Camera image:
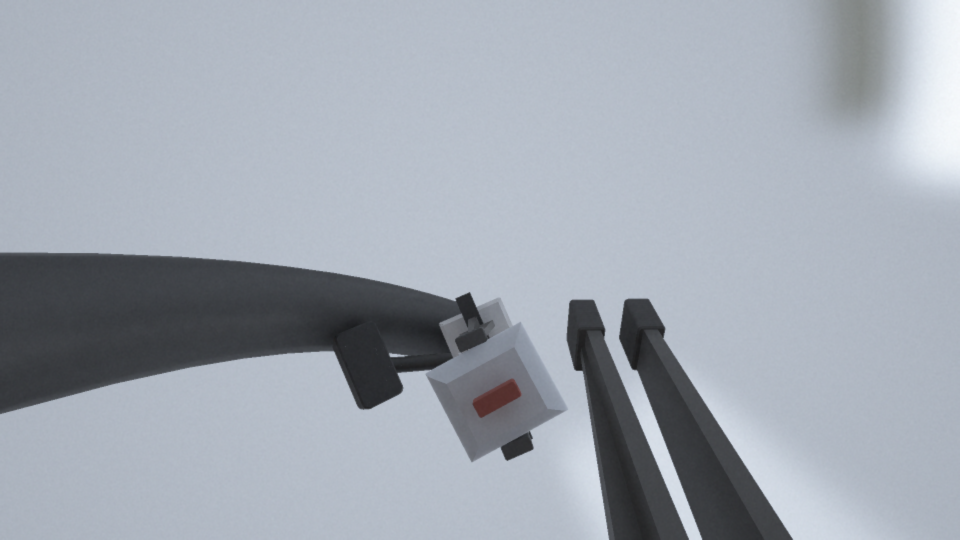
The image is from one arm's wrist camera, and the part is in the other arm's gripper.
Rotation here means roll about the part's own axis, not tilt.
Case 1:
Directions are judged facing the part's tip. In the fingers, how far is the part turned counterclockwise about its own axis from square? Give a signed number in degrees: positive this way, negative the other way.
5.0
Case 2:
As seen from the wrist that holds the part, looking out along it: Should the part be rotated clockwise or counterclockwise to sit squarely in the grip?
counterclockwise
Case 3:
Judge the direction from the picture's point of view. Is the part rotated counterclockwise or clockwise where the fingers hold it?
counterclockwise
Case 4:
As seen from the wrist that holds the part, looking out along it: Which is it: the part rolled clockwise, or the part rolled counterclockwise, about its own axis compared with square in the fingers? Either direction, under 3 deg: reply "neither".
clockwise
